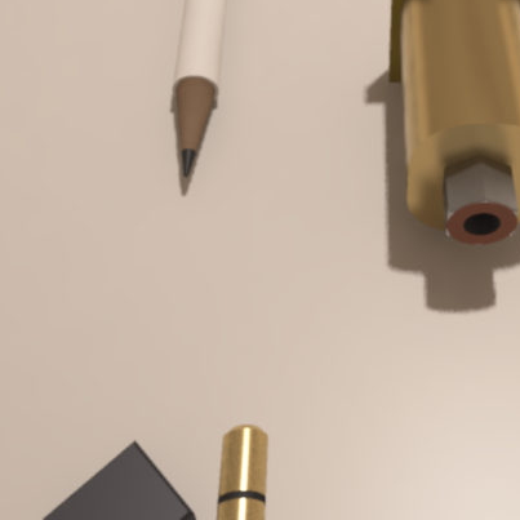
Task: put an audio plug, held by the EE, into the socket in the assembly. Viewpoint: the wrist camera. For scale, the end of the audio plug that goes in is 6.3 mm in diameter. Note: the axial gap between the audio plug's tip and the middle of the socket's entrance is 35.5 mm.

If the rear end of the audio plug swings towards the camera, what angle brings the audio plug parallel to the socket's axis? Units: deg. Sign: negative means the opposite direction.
+1
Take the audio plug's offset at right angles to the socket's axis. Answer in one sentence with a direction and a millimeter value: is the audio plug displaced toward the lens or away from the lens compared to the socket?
It is displaced 2.1 mm toward the lens.
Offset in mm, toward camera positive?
2.1 mm
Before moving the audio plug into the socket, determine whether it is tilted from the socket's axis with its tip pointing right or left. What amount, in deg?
Left, 2°
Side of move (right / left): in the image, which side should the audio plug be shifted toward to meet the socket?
Right
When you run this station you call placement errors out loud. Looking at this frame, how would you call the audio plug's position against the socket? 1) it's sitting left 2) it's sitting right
1
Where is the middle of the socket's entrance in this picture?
[481, 224]
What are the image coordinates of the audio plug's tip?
[246, 431]
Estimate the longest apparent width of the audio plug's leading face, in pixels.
32 px
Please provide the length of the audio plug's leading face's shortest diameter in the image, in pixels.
13 px
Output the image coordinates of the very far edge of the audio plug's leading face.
[247, 437]
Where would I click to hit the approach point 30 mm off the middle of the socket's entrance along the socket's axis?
[502, 391]
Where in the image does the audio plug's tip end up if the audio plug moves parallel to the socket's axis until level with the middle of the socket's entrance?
[266, 221]
